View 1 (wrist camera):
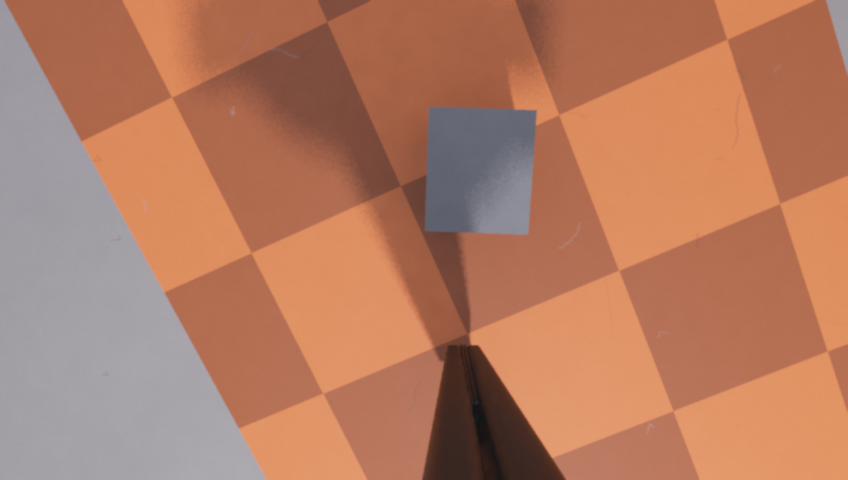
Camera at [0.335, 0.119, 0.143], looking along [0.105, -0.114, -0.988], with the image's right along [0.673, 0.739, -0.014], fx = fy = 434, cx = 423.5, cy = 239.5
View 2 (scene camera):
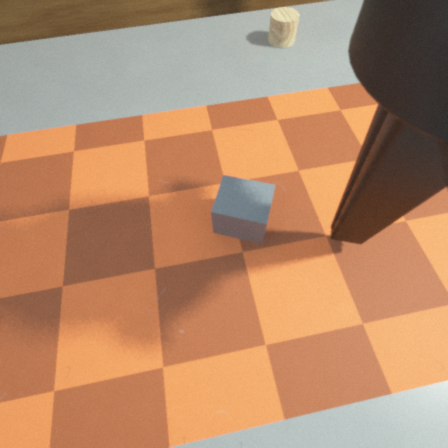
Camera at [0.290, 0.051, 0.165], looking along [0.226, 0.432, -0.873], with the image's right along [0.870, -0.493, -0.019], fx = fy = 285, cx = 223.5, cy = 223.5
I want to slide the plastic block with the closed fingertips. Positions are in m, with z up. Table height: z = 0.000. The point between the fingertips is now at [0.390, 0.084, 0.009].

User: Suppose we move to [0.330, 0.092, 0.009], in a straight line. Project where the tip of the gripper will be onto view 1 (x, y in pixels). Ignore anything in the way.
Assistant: [352, 218]

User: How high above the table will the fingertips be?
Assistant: 0.009 m

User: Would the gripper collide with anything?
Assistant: No

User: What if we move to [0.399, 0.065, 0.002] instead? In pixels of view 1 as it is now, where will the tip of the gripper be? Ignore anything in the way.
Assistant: [436, 414]
